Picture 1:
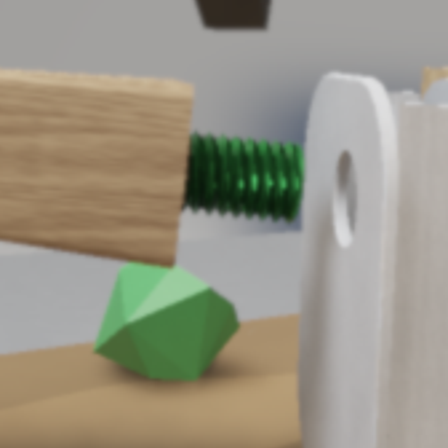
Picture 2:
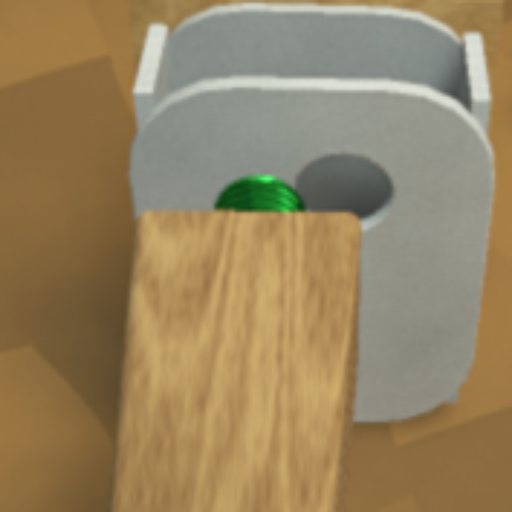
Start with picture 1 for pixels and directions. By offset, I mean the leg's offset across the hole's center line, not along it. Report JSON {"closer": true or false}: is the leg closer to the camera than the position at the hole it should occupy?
{"closer": false}
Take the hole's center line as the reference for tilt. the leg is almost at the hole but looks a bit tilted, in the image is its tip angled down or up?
its tip is angled down.
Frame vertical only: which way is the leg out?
Toward the top
